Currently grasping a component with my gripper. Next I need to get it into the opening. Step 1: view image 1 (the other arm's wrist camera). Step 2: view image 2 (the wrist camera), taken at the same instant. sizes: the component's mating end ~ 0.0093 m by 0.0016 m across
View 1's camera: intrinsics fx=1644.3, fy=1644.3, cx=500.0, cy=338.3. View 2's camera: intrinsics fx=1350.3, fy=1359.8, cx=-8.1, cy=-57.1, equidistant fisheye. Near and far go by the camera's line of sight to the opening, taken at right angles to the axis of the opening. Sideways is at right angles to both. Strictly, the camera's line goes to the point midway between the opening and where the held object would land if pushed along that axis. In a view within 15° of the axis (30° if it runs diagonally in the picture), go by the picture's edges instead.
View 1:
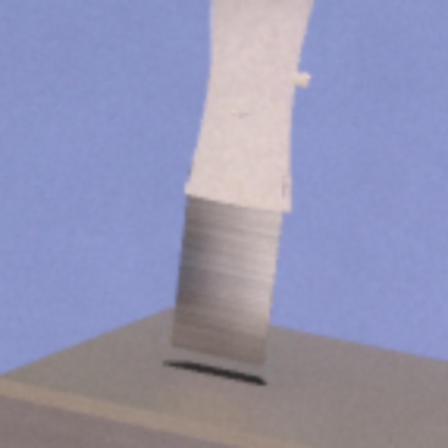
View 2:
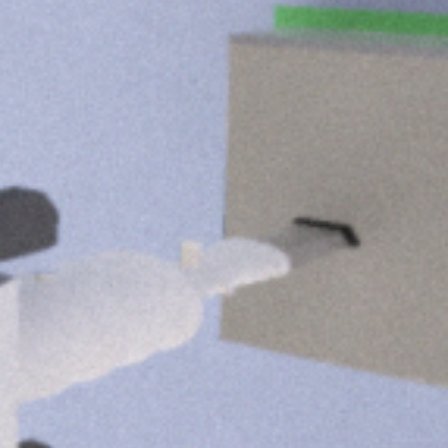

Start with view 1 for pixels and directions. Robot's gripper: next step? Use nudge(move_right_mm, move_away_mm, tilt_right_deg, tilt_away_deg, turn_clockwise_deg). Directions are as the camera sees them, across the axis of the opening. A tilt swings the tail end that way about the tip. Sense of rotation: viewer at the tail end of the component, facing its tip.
nudge(0.0, 0.0, 0, 0, 0)
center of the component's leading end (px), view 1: [219, 354]
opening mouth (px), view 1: [217, 372]
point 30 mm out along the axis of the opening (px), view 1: [255, 47]
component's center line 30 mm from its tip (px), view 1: [257, 29]
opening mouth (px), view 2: [322, 231]
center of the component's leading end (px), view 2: [315, 234]
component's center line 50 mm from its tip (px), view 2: [35, 332]
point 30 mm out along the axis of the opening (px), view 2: [176, 284]
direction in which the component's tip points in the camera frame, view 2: [0.69, -0.01, 0.73]
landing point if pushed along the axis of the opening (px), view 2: [322, 231]
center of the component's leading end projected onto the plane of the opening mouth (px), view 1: [217, 372]
